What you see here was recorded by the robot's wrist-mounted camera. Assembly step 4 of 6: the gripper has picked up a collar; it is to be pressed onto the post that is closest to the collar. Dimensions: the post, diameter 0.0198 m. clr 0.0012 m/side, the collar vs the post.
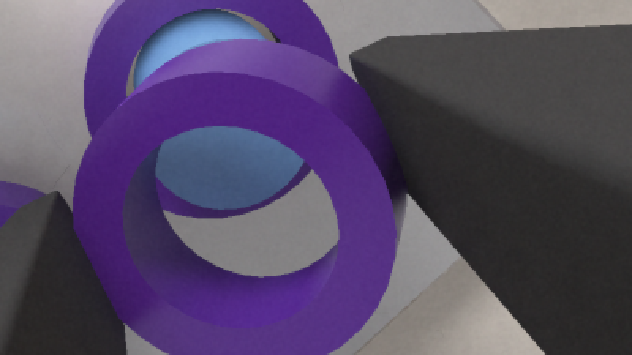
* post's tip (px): (226, 125)
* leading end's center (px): (252, 185)
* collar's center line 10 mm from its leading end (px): (233, 221)
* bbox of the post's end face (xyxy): [140, 39, 313, 208]
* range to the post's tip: 13.6 cm
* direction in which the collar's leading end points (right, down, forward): [0.30, -0.37, 0.88]
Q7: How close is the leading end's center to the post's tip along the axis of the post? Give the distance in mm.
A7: Unclear when looking along the axis: probably 0 to 8 mm. A look from the side would settle it.
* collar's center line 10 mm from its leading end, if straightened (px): (264, 210)
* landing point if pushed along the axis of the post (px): (247, 173)
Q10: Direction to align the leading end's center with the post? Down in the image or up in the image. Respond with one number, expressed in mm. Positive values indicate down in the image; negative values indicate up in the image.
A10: -5.5
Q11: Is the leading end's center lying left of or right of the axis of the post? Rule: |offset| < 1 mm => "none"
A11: right
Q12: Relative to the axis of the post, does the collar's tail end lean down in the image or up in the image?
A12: down
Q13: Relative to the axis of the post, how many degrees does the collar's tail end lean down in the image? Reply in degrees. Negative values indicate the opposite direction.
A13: 7.7
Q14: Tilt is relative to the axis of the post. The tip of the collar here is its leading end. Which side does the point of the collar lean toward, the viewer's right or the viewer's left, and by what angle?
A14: The viewer's right, 18.1°
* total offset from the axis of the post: 6.0 mm
